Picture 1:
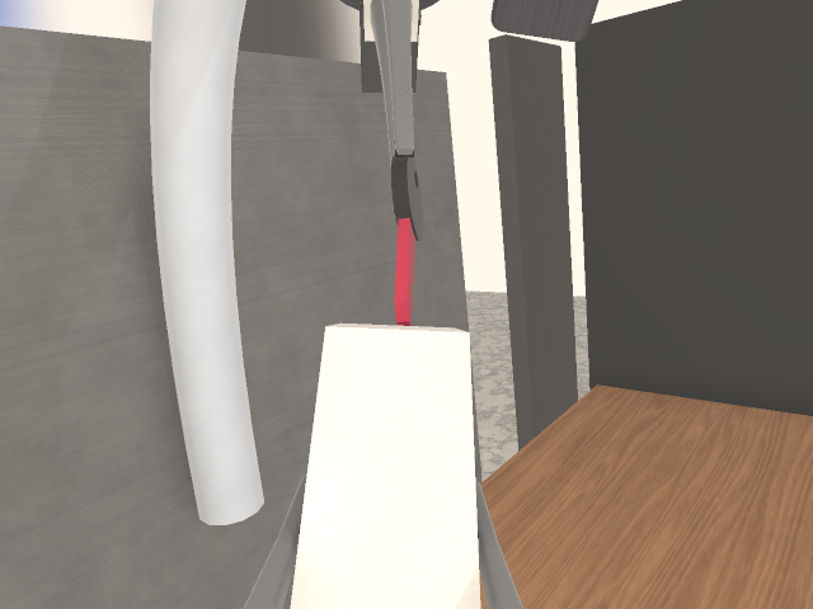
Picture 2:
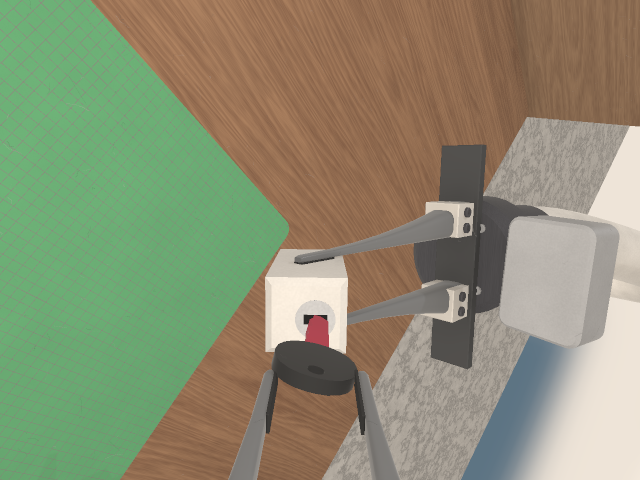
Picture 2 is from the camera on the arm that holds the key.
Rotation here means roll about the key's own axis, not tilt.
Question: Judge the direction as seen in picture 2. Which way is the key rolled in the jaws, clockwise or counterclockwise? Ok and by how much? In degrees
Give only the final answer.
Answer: clockwise, 13.5°
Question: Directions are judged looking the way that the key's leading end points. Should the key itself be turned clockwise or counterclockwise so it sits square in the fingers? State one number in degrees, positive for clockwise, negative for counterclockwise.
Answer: -13.5
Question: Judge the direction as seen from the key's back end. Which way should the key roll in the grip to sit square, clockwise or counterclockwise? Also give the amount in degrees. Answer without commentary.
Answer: counterclockwise, 13.5°
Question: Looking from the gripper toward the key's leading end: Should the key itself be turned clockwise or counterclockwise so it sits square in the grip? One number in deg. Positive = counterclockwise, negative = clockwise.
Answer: 13.5
